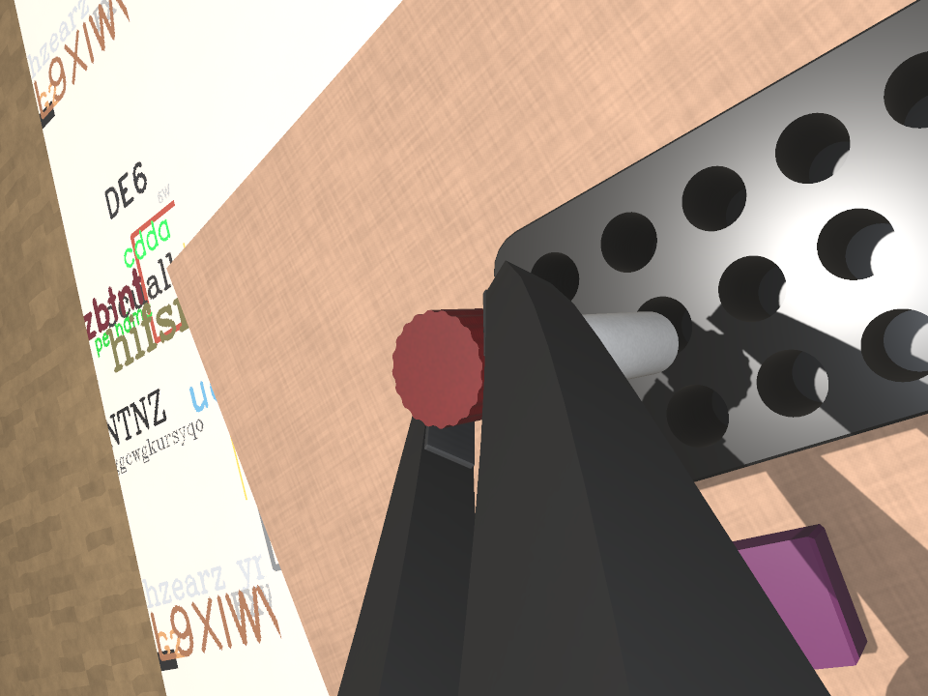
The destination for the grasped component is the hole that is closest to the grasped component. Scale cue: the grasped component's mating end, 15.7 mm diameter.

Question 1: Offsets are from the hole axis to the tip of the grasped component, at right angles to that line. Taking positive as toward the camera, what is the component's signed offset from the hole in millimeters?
+1.2 mm
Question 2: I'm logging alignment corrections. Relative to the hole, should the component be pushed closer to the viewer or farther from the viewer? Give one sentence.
It should be pushed farther from the viewer.
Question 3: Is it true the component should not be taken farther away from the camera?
No
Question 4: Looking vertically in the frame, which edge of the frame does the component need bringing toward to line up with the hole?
The top edge
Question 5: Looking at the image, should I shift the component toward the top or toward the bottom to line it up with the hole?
Shift it toward the top of the image.
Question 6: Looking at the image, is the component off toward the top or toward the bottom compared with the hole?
It's off toward the bottom of the image.
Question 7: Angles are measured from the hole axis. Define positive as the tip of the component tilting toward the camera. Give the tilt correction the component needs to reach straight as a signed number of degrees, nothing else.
-2
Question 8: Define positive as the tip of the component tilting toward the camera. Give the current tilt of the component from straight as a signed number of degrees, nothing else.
2
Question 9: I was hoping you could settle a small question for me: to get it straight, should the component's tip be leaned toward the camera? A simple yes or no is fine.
No
